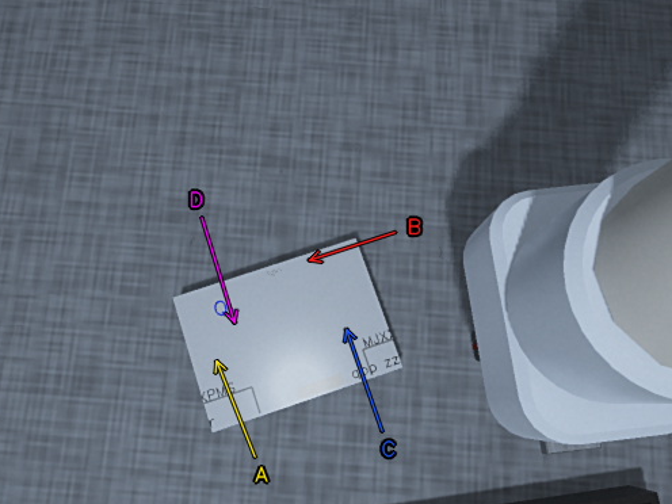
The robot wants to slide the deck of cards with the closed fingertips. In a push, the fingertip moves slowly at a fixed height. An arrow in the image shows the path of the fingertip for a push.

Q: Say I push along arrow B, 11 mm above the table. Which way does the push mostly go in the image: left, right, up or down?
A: left

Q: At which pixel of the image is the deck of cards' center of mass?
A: [286, 334]

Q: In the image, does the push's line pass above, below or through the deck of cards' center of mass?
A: Above it

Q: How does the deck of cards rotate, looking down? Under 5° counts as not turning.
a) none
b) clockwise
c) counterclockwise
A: c
